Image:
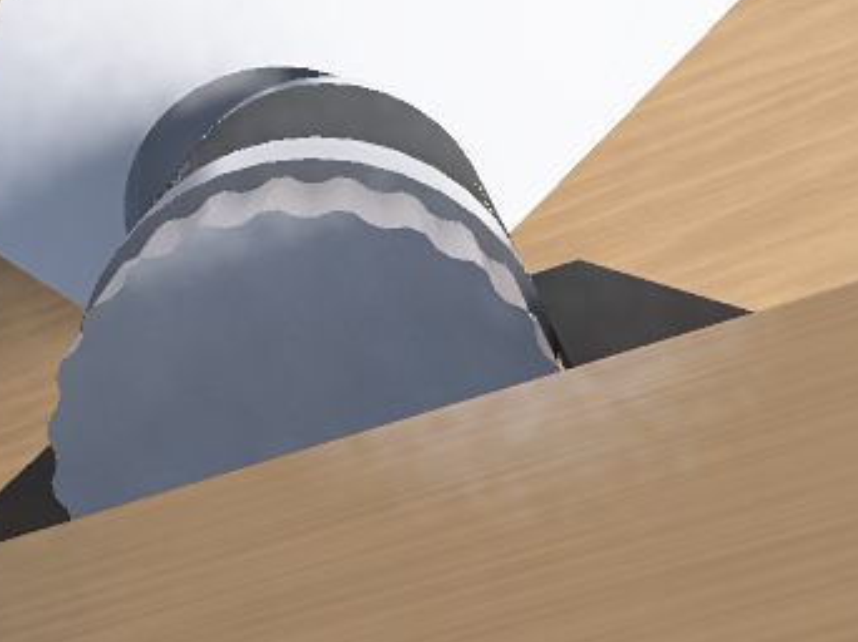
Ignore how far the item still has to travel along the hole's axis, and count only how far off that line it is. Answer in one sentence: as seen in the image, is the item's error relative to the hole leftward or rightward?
Its error is rightward.

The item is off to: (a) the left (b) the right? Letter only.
b

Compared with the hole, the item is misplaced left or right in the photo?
Right

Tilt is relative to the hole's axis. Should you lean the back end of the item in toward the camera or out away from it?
away

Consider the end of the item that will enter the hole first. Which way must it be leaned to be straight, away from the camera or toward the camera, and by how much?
Toward the camera, 9°

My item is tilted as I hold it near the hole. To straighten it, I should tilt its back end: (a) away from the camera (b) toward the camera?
a

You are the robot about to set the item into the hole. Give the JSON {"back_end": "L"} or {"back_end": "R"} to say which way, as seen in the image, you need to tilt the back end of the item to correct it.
{"back_end": "R"}

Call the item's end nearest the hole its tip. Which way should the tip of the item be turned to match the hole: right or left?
Left

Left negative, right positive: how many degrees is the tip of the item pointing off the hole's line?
3°
